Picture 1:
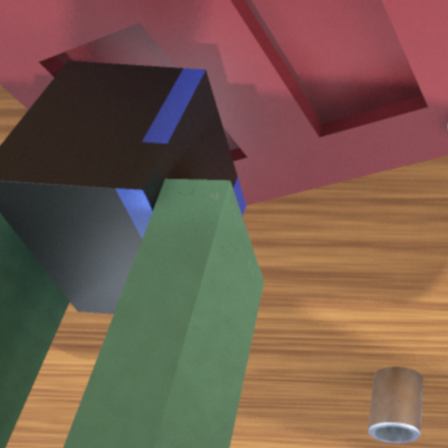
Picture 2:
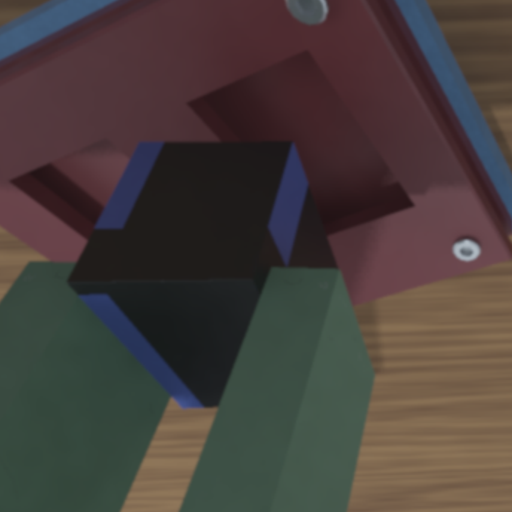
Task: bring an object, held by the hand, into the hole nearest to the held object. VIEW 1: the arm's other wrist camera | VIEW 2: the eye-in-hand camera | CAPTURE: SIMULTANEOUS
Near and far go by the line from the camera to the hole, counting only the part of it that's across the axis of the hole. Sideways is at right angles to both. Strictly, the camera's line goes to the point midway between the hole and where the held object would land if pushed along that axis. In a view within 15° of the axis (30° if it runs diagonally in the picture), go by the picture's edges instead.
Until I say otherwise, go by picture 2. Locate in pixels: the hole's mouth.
(310, 159)
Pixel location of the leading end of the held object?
(254, 219)
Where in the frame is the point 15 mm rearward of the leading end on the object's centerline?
(225, 312)
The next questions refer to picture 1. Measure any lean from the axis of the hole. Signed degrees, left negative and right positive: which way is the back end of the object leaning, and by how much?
-2°
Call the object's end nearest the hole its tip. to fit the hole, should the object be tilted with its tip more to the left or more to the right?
left
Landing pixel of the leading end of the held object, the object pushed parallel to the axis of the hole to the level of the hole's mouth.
(186, 100)
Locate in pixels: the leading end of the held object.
(167, 141)
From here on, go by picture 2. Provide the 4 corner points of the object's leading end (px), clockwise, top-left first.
(139, 141), (293, 140), (342, 279), (223, 281)
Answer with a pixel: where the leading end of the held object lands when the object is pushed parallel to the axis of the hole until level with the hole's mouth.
(270, 175)
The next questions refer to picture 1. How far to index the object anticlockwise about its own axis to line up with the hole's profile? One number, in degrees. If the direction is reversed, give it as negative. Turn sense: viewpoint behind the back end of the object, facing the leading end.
22
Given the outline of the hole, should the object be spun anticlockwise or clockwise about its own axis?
Anticlockwise
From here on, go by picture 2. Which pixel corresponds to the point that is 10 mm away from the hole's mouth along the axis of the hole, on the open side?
(294, 209)
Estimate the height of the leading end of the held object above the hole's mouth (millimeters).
8.8 mm
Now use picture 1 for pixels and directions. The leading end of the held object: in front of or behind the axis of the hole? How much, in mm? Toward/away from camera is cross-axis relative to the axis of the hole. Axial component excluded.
In front, 5.7 mm
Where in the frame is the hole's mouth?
(150, 113)
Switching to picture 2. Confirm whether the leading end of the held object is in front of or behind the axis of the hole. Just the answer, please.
Behind
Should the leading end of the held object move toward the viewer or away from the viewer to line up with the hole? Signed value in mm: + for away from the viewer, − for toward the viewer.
-5.3
